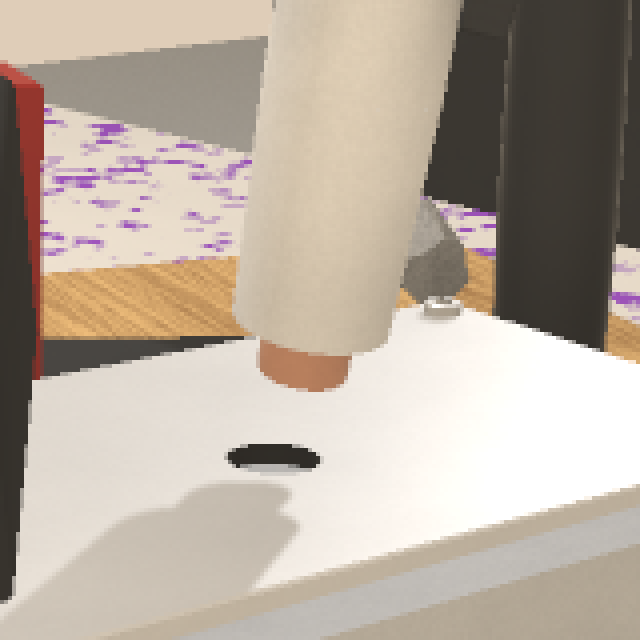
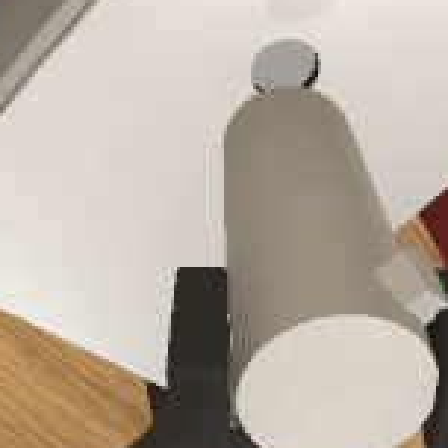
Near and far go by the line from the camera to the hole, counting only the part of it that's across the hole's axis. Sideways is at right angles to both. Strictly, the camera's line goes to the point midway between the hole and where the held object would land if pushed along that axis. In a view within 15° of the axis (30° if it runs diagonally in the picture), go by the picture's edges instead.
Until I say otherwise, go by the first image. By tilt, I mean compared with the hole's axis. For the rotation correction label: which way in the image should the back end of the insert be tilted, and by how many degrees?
Left, 7°
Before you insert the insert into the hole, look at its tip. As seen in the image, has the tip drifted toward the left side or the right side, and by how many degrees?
The left side, 7 degrees
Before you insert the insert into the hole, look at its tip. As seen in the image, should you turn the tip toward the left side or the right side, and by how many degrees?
The right side, 7 degrees
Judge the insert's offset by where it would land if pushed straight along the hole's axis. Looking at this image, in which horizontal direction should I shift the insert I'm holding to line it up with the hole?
To the left.
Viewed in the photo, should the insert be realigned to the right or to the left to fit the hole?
Left
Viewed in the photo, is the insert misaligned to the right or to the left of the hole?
Right
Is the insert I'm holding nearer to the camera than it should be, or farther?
It's farther than it should be.
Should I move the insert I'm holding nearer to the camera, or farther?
I should move it nearer.
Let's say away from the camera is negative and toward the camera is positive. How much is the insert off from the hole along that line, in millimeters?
-3.5 mm
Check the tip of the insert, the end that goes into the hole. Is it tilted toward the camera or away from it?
Away from it
